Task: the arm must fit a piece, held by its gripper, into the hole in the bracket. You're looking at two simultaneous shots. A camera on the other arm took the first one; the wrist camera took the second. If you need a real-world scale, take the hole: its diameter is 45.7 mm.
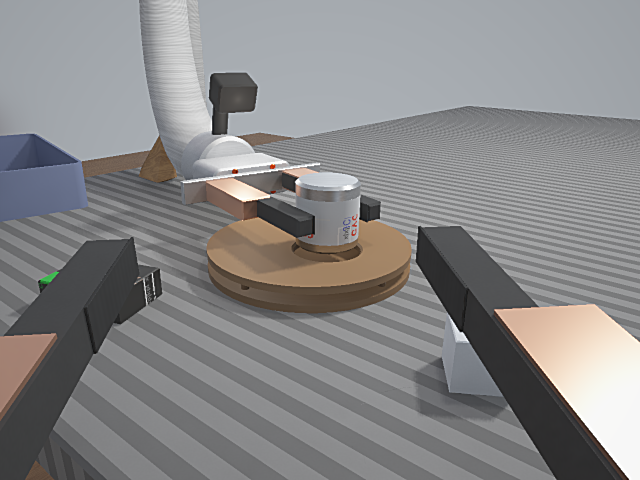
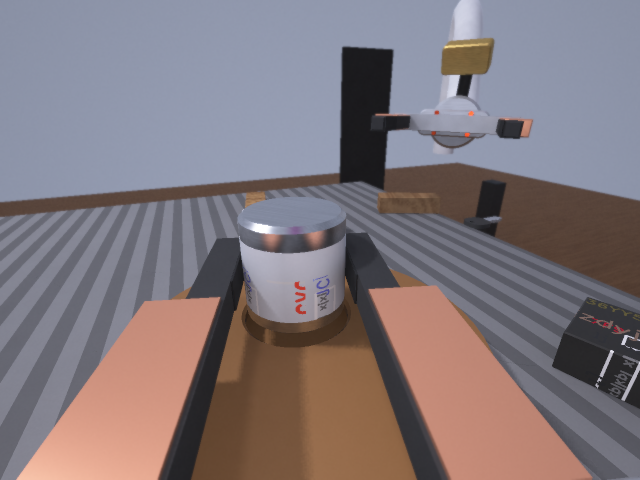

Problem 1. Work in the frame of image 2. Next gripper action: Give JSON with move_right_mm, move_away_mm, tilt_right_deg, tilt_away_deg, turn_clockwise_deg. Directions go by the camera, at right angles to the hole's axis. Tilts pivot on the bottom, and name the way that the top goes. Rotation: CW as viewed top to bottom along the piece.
{"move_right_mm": 0.1, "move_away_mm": 0.8, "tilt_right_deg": 0, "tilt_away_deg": 0, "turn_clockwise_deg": 0}
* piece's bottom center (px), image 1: [326, 243]
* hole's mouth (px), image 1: [327, 247]
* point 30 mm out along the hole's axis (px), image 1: [328, 205]
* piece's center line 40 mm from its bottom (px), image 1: [328, 185]
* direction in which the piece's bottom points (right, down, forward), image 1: [-0.02, 0.93, 0.36]
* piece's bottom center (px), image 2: [296, 305]
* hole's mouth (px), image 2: [296, 310]
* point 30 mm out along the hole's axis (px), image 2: [294, 249]
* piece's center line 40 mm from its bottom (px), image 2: [292, 220]
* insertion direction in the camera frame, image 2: [0.01, 0.92, 0.39]
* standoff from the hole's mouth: 0.3 cm
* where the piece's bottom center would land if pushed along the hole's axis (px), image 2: [296, 311]
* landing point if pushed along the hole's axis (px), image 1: [326, 247]
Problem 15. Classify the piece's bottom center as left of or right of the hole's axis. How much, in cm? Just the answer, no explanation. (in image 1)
0.0 cm
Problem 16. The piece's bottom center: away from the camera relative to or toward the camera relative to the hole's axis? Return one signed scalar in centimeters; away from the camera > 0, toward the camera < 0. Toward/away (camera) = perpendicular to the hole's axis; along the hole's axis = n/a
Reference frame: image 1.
+0.1
